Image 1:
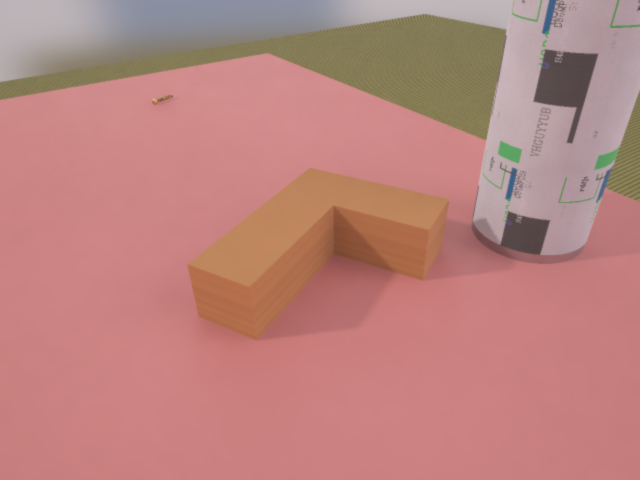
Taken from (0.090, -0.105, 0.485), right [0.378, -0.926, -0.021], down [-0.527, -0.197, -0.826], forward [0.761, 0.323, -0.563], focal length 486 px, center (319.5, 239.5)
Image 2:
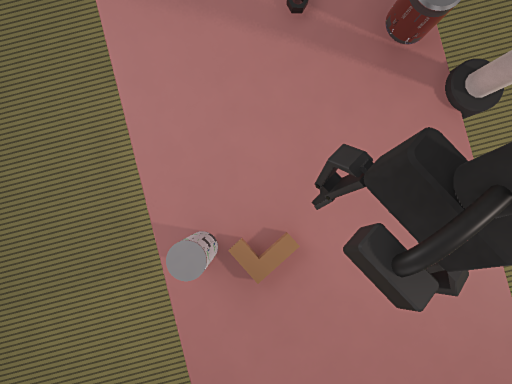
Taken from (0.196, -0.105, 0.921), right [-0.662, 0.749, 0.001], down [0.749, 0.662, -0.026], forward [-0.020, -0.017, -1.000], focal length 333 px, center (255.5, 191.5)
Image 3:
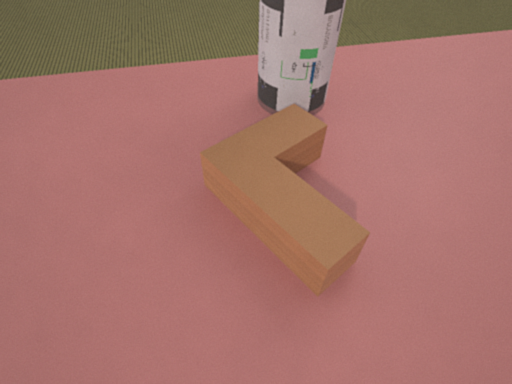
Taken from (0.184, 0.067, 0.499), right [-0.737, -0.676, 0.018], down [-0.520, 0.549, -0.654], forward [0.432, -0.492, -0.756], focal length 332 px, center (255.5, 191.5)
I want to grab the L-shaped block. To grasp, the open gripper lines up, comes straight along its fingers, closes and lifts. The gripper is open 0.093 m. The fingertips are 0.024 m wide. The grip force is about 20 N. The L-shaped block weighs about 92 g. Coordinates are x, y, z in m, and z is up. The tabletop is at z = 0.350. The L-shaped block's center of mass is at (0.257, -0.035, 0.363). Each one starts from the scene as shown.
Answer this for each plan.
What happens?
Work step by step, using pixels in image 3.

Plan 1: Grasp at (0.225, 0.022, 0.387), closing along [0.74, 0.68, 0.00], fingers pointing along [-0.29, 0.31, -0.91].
Open fingertips: (126, 264) and (373, 266)
Their height above the table: 0.037 m
Way in: clear.
Between the pads: nothing. They close 0.006 m short of it.
Answer: The fingers miss it, and close on air.

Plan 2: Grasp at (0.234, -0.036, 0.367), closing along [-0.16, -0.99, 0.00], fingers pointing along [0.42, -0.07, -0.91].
Open fingertips: (242, 245) and (371, 161)
Their height above the table: 0.017 m
Way in: clear.
The fingers overlap it by 0.016 m from their tips.
Width at the pads: 0.032 m
Once gripped, the pads press on it head-on.
Weight: about 92 g
Center of mass: (277, 183)
The pads can hold that.
Answer: It's held firmly, and lifts cleanly.

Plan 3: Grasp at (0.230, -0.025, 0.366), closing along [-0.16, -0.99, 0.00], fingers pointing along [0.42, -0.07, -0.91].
Open fingertips: (230, 269) and (366, 176)
Their height above the table: 0.016 m
Way in: clear.
The fingers overlap it by 0.018 m from their tips.
Width at the pads: 0.030 m
Once gripped, the pads press on it head-on.
Weight: about 92 g
Center of mass: (277, 183)
The pads can hold that.
Answer: It's held firmly, and lifts cleanly.

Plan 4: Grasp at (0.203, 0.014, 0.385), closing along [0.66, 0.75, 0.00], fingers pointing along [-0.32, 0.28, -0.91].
Open fingertips: (180, 301) and (431, 277)
Their height above the table: 0.035 m
Way in: clear.
Between the pads: nothing. They close 0.009 m to the side of it.
Answer: The fingers miss it, and close on air.

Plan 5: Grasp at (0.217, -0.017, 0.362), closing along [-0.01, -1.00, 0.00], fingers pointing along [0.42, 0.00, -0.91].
Open fingertips: (249, 317) and (366, 194)
Their height above the table: 0.012 m
Way in: clear.
The fingers overlap it by 0.020 m from their tips.
Width at the pads: 0.031 m
Once gripped, the pads press on it head-on.
Weight: about 92 g
Center of mass: (277, 183)
The pads can hold that.
Answer: It's held firmly, and lifts cleanly.

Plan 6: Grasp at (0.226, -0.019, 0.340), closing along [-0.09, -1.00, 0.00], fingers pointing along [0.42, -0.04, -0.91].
Open fingertips: (233, 313) and (352, 211)
Their height above the table: -0.010 m
Way in: a finger hits the table at (387, 216).
Answer: A finger hits the table on the way in.
